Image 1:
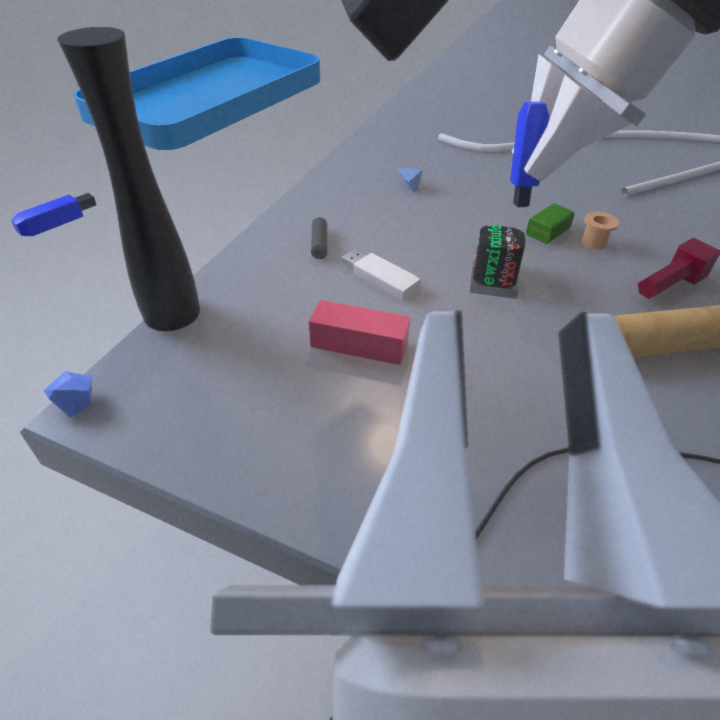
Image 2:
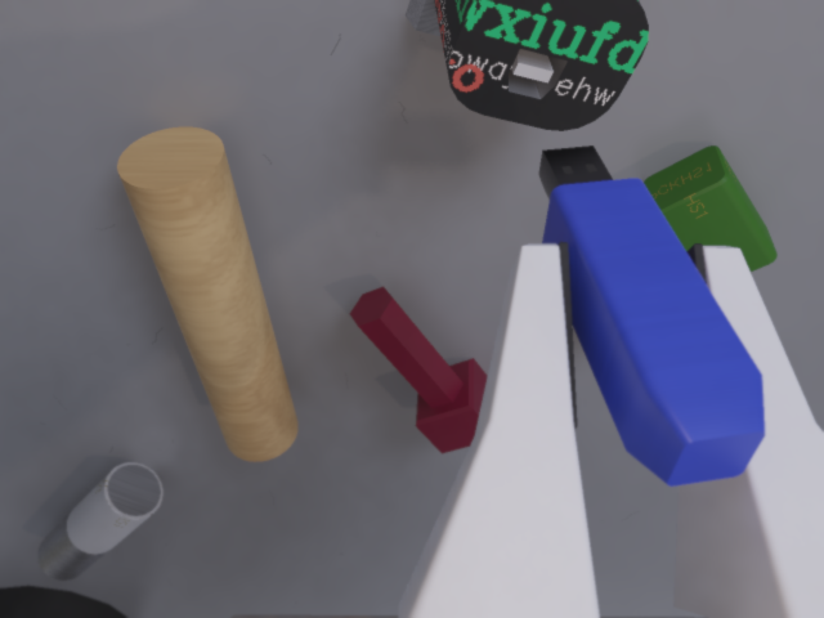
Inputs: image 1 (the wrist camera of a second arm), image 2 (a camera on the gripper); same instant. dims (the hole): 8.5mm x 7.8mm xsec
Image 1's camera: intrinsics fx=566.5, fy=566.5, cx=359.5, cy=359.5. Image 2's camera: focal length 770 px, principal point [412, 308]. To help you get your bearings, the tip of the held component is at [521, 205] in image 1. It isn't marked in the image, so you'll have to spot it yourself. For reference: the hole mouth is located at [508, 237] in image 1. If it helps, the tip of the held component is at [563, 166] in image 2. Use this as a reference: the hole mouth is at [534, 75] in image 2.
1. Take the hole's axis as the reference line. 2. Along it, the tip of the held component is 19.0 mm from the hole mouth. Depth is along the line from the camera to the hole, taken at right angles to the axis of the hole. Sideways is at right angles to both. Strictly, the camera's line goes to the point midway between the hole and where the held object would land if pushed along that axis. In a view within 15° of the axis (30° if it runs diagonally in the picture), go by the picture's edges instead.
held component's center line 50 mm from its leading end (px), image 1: [534, 109]
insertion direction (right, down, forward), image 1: [-0.04, 0.80, 0.60]
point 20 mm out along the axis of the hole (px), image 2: [558, 150]
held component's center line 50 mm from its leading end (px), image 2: [701, 433]
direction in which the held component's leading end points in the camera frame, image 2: [-0.17, -0.71, 0.68]
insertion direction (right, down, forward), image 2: [-0.07, -0.75, 0.65]
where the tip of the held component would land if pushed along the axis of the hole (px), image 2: [541, 96]
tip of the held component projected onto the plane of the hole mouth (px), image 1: [514, 236]
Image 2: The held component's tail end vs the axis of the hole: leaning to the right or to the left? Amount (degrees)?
right, 6°
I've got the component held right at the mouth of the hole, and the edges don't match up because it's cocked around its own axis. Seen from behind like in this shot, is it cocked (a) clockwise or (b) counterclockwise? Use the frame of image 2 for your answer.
b
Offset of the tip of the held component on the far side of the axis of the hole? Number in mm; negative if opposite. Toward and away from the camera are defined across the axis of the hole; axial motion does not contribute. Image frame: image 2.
4.4
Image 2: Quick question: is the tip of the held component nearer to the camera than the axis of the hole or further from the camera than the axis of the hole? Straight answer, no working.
further
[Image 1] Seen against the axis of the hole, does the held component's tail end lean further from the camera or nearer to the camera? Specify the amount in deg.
further, 4°
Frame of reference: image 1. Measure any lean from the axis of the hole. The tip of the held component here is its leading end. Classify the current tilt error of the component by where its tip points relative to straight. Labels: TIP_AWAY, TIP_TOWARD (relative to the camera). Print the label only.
TIP_TOWARD
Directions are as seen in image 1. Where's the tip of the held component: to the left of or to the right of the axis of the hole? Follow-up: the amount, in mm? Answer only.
right, 3.1 mm
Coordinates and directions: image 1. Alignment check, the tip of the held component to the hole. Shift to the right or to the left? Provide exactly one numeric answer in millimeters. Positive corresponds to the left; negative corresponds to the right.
3.1
